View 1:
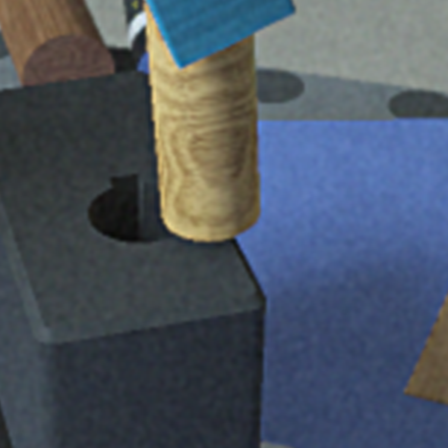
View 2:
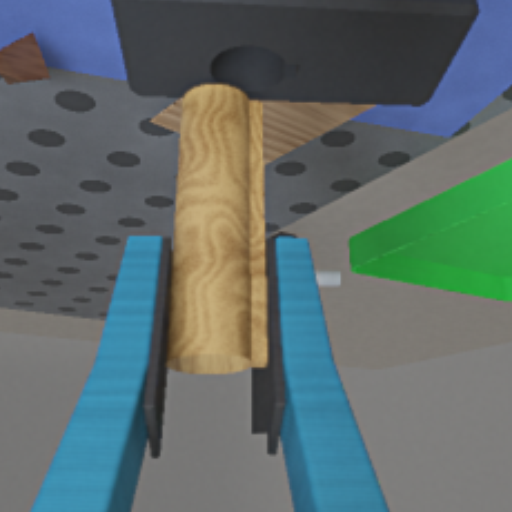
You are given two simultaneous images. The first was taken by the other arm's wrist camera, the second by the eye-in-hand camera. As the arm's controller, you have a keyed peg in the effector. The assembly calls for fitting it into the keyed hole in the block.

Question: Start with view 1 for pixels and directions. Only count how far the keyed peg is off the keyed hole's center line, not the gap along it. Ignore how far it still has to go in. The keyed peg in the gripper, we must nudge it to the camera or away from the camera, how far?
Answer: Away from the camera, 3.9 mm.

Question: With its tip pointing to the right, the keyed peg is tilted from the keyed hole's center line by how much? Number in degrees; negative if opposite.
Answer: 4

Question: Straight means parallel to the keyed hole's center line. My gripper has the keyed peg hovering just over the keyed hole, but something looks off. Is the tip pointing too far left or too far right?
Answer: Too far right.

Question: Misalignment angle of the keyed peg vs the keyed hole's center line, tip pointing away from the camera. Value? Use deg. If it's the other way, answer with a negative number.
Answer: 1

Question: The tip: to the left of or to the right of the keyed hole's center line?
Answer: Right
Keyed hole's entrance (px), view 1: (139, 212)
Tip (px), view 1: (211, 211)
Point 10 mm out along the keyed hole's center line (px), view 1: (139, 159)
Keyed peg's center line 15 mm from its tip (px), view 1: (206, 129)
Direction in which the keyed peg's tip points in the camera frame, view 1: [0.05, 0.76, 0.64]
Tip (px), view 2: (216, 105)
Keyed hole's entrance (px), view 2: (248, 69)
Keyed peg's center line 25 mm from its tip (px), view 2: (213, 203)
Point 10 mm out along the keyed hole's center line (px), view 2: (248, 109)
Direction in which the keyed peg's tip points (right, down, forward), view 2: [-0.04, -0.87, 0.50]
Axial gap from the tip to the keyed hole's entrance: 3.1 mm
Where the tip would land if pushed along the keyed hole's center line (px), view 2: (216, 94)
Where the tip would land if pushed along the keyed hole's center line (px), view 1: (211, 227)
